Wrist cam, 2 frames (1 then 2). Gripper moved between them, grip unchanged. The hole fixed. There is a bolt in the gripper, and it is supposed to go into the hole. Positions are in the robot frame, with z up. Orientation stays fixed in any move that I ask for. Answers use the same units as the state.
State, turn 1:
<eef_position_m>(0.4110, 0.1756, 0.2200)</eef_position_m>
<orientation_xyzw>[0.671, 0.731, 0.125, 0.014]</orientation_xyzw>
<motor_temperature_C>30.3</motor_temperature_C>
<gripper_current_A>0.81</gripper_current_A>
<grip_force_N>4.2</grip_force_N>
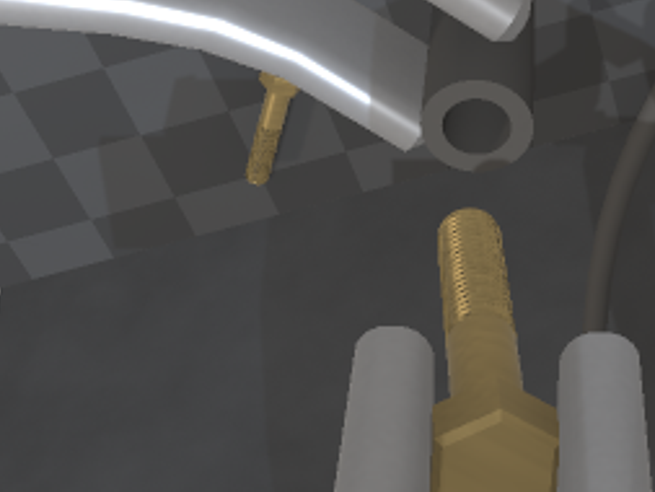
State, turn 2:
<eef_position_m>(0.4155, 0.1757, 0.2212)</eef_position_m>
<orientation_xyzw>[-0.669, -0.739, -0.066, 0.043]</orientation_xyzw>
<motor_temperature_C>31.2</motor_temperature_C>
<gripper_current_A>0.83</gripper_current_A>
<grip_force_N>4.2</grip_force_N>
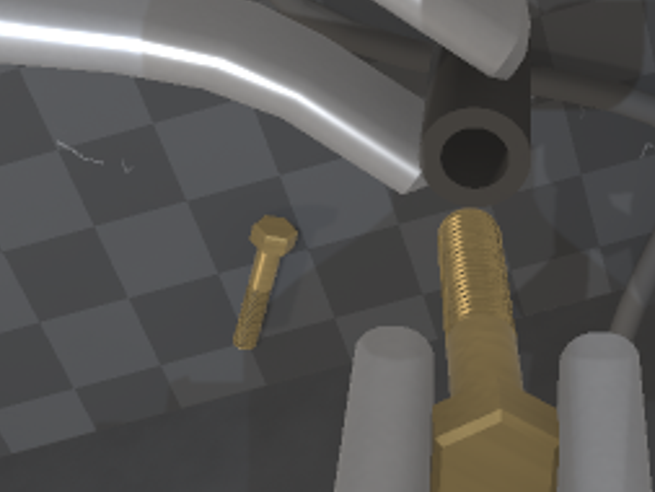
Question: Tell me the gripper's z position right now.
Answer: 0.2212 m

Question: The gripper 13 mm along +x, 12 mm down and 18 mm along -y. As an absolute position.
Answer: (0.4285, 0.1577, 0.2092)

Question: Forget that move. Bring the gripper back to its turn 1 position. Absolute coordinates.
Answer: (0.4110, 0.1756, 0.2200)
